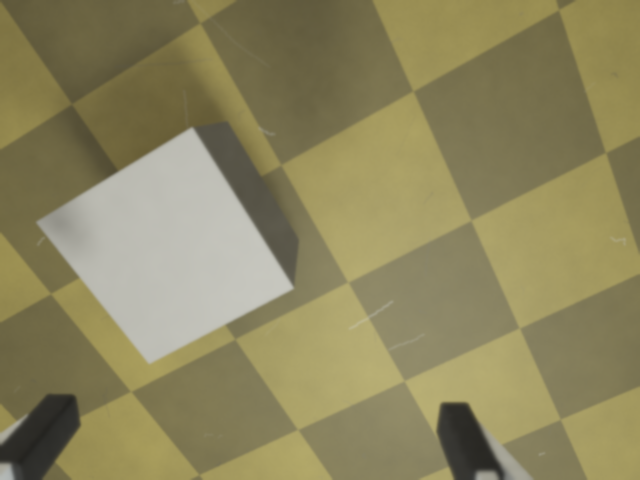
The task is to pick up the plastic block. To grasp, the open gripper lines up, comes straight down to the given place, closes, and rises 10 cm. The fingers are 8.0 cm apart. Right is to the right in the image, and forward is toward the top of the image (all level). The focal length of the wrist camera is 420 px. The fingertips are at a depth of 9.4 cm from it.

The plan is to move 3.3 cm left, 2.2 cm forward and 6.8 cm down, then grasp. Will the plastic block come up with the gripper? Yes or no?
Yes

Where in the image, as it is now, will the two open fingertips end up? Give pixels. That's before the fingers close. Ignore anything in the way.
(77, 231) and (301, 237)

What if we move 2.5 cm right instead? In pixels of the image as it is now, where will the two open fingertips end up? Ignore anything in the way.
(193, 408) and (547, 415)
